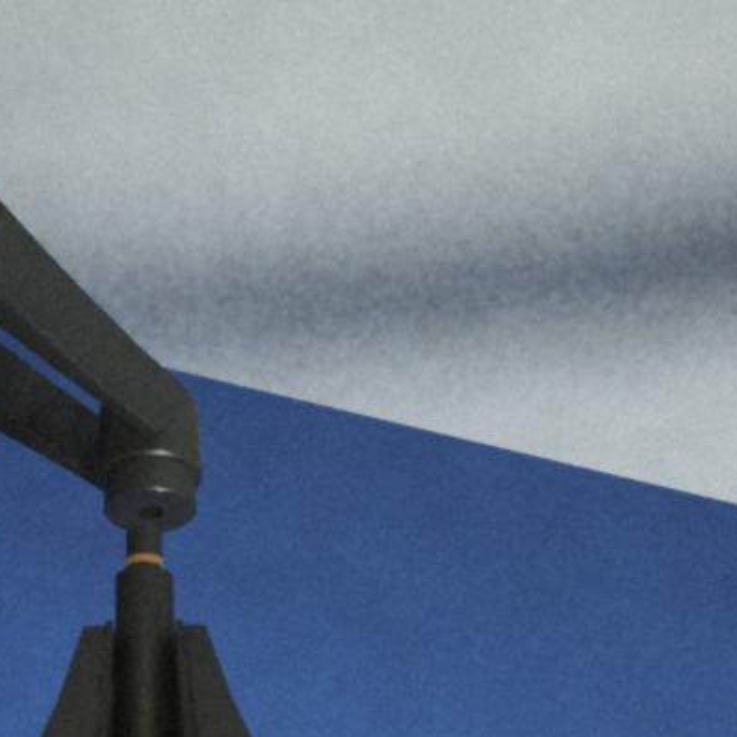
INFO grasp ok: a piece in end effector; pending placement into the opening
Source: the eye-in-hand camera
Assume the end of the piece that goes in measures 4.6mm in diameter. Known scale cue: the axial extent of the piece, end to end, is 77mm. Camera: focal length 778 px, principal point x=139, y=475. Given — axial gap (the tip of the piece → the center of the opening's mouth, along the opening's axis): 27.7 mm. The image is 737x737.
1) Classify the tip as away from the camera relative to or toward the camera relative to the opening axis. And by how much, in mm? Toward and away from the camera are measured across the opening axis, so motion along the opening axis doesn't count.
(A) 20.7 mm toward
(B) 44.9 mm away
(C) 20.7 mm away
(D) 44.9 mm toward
D

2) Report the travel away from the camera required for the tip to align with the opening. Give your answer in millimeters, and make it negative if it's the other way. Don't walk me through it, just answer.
+44.9
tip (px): x=144, y=532
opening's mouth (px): x=150, y=512
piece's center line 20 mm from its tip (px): x=145, y=692
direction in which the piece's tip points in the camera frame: [0.00, -0.87, 0.50]
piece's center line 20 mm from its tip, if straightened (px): x=145, y=690
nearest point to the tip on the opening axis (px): x=152, y=651
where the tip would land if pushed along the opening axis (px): x=142, y=362
